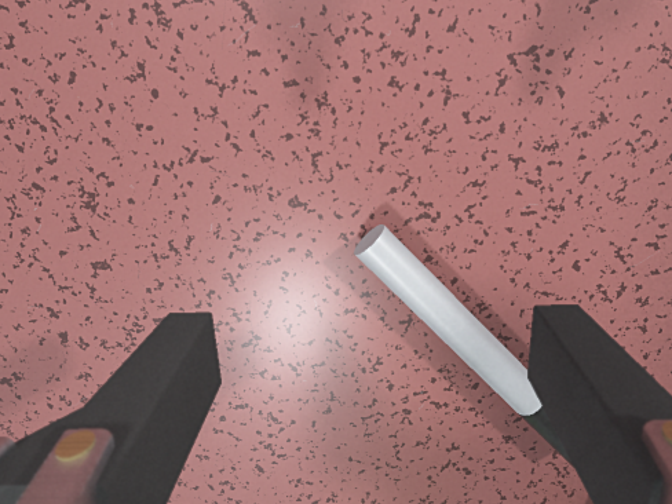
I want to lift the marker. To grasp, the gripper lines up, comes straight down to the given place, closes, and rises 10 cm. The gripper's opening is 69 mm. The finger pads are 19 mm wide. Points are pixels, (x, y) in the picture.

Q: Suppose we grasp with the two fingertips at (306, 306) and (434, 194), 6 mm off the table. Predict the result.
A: It's held firmly, and lifts cleanly.
